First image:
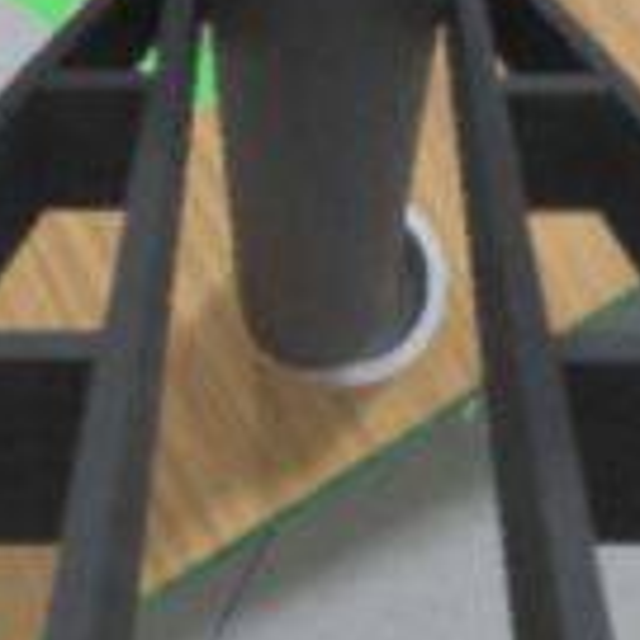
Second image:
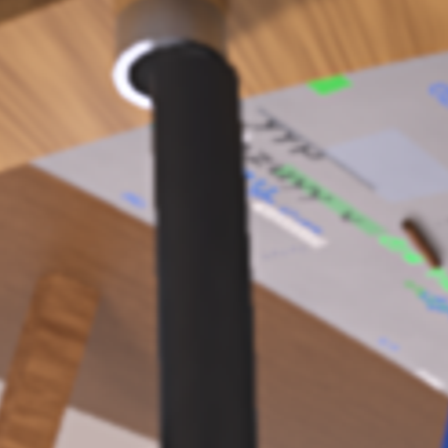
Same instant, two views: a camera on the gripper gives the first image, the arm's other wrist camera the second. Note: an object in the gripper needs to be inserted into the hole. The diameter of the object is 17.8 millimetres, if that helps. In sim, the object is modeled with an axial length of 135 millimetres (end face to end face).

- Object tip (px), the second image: (194, 77)
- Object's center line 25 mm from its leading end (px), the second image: (200, 192)
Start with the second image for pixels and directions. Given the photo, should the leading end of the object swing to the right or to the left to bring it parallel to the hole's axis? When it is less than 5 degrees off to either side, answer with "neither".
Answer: neither
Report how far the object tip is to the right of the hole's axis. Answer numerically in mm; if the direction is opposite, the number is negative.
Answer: 4.1
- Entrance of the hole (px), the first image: (348, 279)
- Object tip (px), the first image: (315, 292)
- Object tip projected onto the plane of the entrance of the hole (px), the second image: (193, 71)
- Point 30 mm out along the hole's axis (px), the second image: (180, 199)
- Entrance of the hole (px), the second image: (173, 75)
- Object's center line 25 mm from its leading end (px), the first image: (317, 222)
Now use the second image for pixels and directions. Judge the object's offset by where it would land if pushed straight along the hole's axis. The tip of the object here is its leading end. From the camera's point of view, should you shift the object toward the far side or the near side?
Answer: The far side
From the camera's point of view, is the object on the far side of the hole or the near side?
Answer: The near side
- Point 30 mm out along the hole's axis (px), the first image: (361, 244)
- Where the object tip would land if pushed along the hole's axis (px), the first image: (314, 293)
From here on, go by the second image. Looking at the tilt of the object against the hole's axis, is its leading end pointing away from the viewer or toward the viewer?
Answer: Toward
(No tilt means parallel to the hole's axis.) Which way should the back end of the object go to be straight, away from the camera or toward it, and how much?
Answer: Toward the camera, 10 degrees.
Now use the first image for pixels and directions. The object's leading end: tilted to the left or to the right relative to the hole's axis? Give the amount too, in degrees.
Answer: 1 degree right
